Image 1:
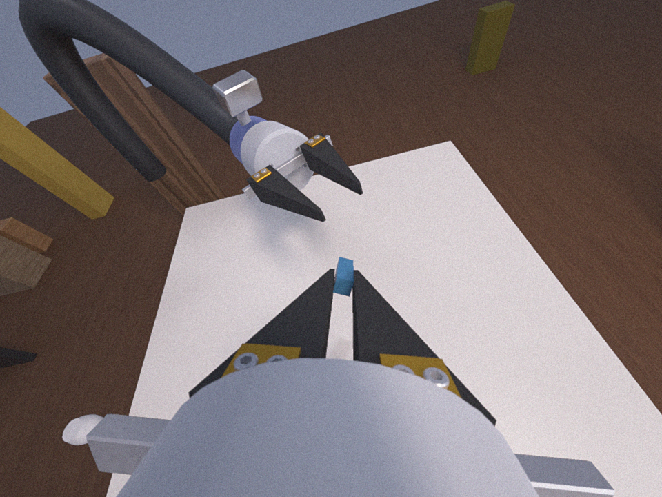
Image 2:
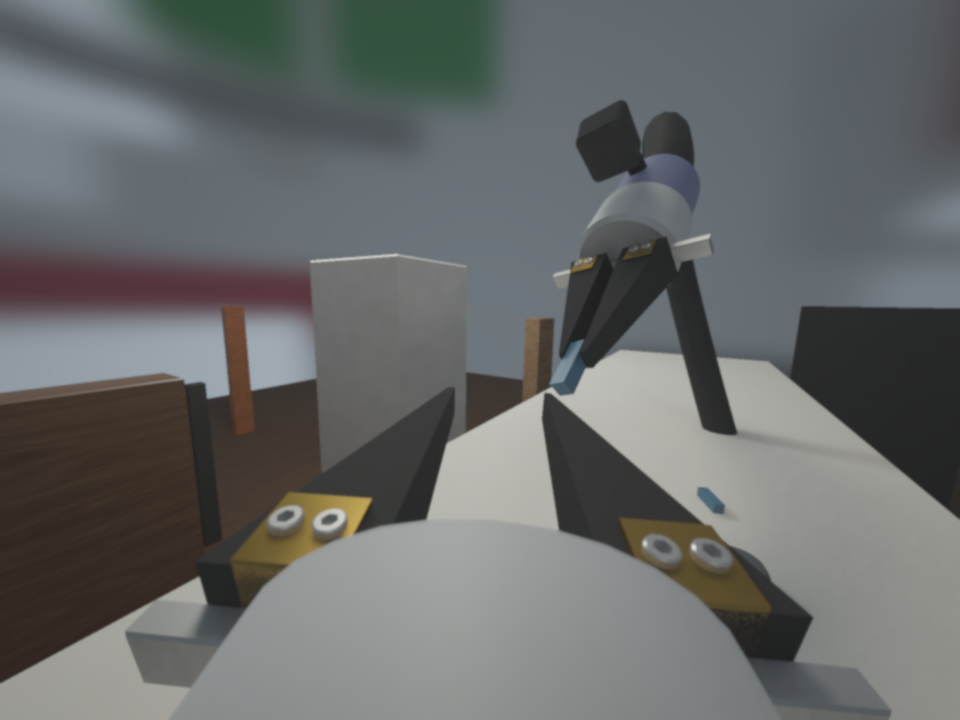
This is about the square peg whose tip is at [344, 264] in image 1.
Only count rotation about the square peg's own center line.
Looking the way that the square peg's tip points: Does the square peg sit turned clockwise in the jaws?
Yes
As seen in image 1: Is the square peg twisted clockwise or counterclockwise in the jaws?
Clockwise
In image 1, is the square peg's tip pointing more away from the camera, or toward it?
Away
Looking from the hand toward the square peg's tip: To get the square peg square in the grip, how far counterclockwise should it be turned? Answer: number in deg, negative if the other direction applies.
11
